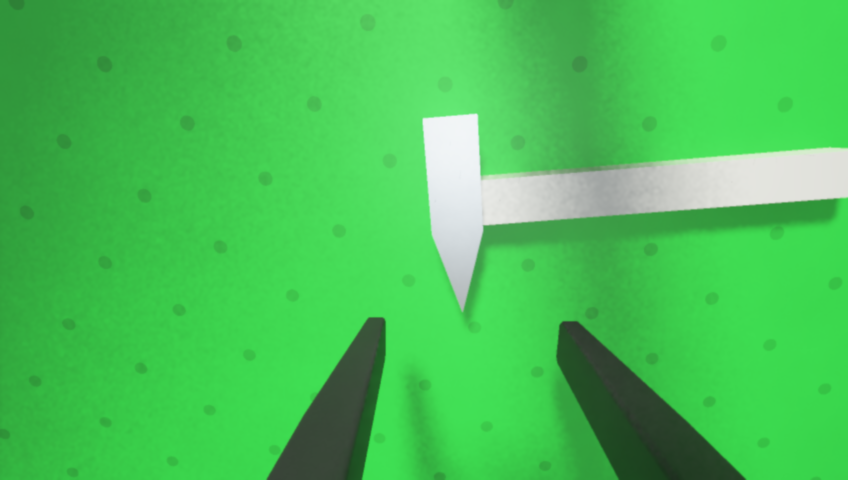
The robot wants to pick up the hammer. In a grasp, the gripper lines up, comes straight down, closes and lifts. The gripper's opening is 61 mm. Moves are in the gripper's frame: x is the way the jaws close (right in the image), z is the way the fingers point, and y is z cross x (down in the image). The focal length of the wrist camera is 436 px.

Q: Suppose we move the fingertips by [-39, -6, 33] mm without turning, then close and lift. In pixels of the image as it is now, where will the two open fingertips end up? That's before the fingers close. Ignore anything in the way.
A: [302, 286] and [445, 289]

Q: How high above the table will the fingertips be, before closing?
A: 13 mm

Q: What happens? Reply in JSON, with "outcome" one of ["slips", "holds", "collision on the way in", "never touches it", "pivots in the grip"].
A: {"outcome": "collision on the way in"}
